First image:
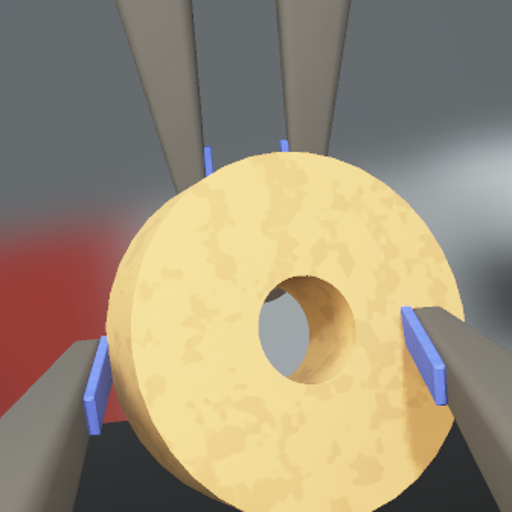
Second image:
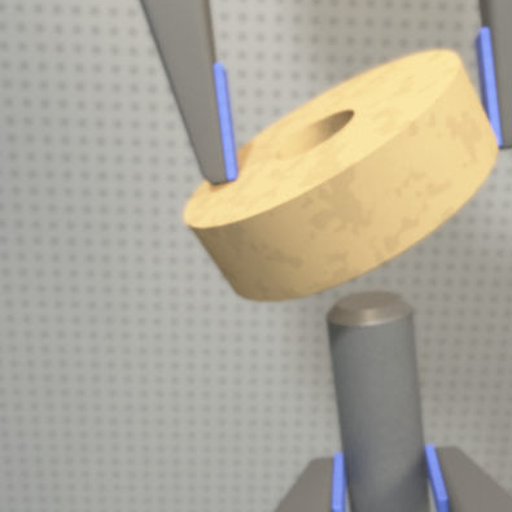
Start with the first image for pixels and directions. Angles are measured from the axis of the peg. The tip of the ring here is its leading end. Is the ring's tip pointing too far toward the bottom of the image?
Yes
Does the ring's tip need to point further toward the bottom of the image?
No
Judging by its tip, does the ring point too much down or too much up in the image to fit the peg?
down
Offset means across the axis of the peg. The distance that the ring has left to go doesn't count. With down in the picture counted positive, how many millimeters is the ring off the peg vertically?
9 mm
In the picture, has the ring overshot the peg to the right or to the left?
It has overshot to the right.
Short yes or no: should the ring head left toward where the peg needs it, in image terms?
Yes
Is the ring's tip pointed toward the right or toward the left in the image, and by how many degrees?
Toward the left, 21°
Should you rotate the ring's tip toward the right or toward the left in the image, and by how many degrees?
Toward the right, 21°
